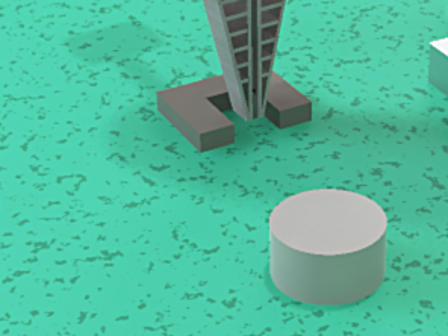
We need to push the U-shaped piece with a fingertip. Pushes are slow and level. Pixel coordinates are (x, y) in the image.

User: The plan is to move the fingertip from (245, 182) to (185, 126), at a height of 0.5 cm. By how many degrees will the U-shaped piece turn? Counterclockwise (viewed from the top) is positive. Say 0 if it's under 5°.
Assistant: -26
